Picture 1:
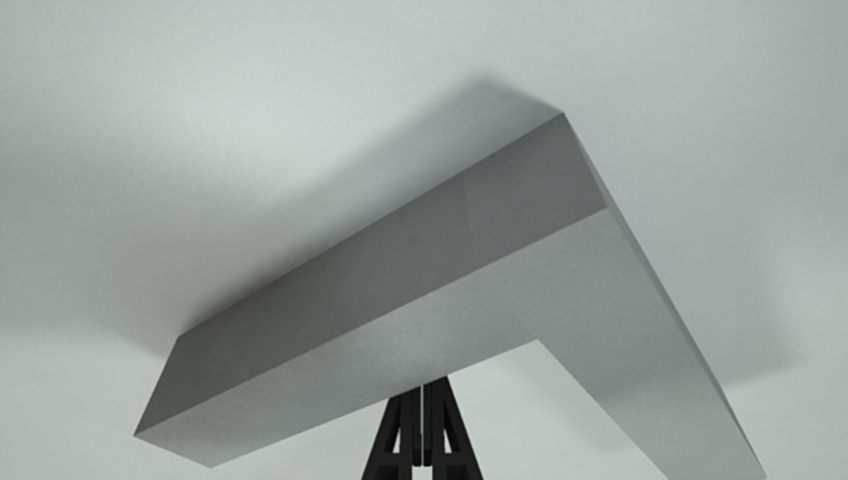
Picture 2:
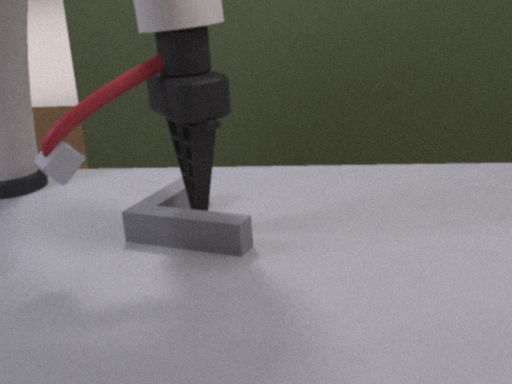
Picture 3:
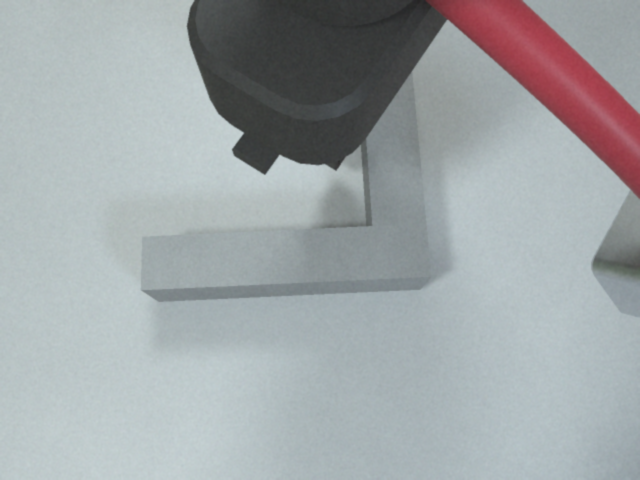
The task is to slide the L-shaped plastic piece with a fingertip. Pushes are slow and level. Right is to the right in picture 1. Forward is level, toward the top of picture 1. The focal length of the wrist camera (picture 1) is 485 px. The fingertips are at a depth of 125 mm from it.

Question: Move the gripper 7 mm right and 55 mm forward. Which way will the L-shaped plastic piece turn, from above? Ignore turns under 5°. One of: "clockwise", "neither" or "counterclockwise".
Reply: clockwise
